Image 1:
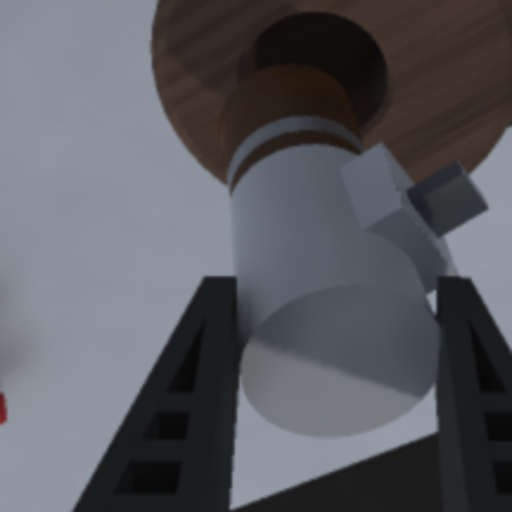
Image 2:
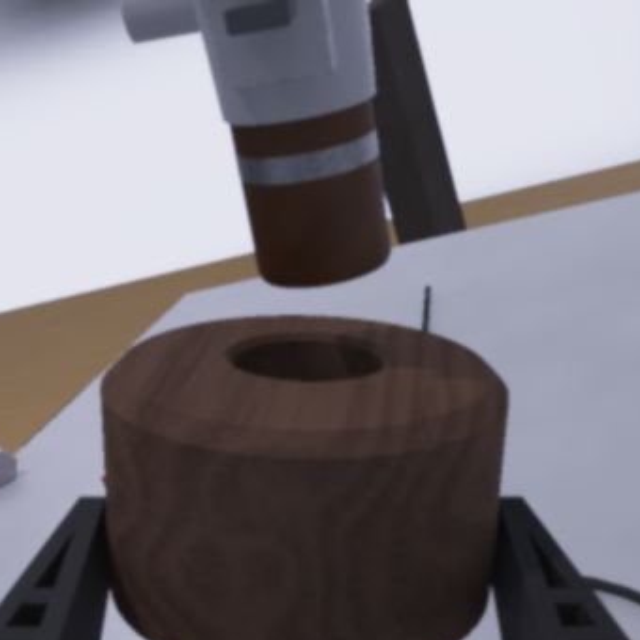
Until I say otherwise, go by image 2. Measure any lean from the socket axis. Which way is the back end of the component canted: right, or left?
It's canted left.
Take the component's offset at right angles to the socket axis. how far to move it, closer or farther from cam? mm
closer, 3 mm
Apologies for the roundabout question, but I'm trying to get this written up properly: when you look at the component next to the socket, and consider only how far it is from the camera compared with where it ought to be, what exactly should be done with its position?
Move it closer to the camera
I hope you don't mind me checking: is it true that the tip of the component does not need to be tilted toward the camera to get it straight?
No
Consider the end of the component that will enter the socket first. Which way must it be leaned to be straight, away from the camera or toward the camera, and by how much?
Toward the camera, 5°
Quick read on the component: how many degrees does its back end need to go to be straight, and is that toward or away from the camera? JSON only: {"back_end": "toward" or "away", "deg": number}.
{"back_end": "away", "deg": 5}
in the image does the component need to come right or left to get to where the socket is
left
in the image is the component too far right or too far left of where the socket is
too far right
